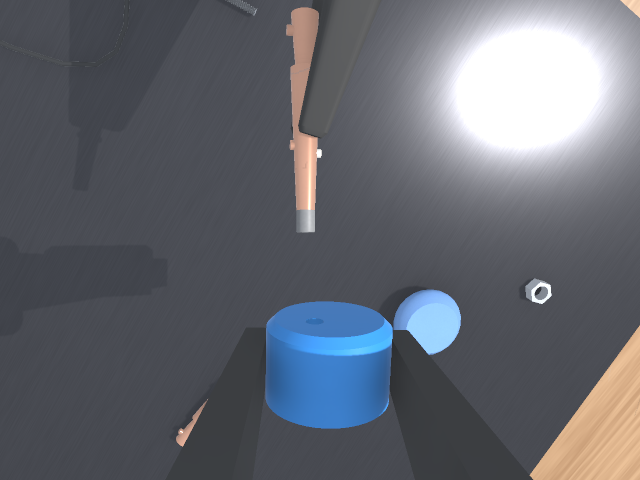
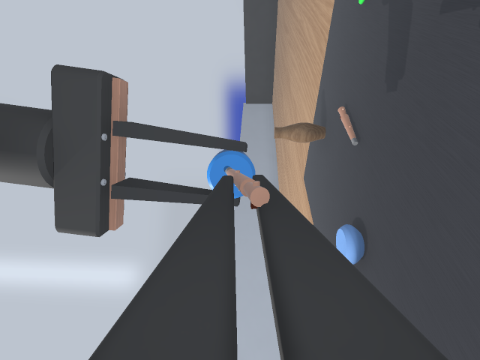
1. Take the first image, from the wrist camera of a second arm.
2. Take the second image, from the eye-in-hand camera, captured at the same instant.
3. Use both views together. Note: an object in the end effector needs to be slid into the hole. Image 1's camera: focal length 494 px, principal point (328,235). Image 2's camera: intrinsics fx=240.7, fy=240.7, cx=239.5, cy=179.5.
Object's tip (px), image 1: (305,232)
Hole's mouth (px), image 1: (314,321)
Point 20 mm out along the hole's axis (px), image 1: (316,254)
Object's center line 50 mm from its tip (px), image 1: (305,60)
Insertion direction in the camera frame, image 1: [-0.03, 0.99, 0.16]
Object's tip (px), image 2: (229,171)
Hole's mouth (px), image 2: (227,169)
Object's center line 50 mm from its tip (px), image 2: (250,189)
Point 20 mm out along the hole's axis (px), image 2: (226,174)
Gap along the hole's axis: 26 mm
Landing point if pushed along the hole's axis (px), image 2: (229,165)
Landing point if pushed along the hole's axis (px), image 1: (303,319)

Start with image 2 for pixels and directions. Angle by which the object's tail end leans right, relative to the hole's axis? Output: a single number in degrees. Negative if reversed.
12

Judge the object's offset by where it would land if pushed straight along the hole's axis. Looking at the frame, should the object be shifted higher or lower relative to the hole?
Lower

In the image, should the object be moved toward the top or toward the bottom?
Bottom

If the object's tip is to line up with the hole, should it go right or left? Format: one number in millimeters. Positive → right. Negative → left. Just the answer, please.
-2

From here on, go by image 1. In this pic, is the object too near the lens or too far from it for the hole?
Too far

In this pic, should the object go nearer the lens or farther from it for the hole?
Nearer
